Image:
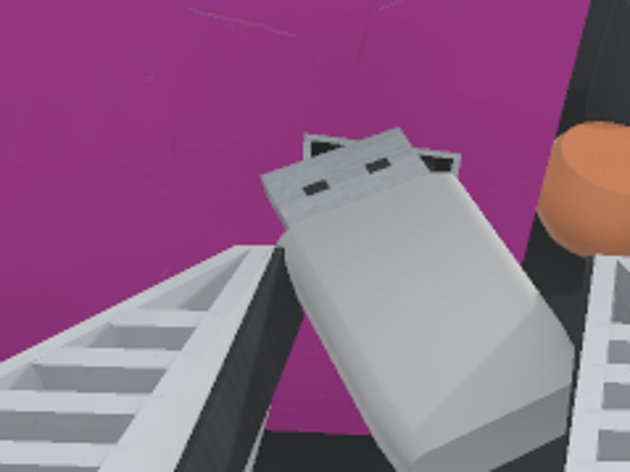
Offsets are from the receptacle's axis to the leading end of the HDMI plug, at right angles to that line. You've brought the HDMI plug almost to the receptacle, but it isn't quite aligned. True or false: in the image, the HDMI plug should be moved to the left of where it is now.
False
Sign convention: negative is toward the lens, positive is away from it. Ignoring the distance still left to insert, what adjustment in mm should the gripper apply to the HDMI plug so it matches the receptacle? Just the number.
5.5
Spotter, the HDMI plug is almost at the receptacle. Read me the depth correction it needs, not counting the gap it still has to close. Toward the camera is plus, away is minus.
-5.5 mm
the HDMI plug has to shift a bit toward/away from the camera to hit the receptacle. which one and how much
away, 5.5 mm
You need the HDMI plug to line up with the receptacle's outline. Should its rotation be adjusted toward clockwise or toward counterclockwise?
It should be adjusted toward clockwise.
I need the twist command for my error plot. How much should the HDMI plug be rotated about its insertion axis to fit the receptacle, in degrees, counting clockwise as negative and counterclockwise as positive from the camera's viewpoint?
-15.1°
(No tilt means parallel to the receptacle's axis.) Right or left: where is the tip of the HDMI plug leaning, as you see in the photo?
left
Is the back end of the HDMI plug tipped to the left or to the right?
right
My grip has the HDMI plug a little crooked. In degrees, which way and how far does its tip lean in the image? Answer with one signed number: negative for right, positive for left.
24.3°
